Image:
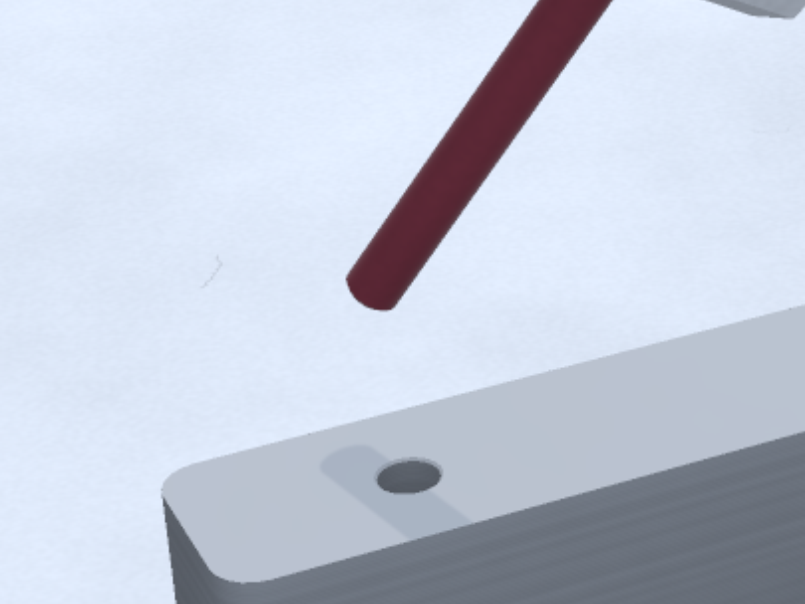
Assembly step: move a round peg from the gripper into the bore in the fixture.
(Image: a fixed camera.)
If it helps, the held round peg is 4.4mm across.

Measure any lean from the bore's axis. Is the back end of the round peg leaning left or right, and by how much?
Right, 32.4°
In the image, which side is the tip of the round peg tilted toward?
Left
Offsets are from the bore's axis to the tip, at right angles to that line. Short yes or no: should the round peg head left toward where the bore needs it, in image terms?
No
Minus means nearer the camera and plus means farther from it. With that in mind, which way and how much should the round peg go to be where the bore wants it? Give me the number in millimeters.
-9 mm
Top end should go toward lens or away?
away
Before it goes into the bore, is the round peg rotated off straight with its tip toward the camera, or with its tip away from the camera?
It's rotated with its tip away from the camera.
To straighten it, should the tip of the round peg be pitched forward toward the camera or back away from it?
The tip should be pitched forward toward the camera.
